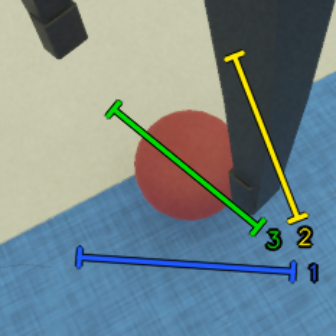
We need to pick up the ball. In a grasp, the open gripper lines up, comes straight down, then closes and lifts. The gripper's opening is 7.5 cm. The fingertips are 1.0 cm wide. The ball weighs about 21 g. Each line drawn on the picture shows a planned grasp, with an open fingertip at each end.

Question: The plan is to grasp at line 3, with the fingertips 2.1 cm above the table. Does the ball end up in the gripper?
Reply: Yes.
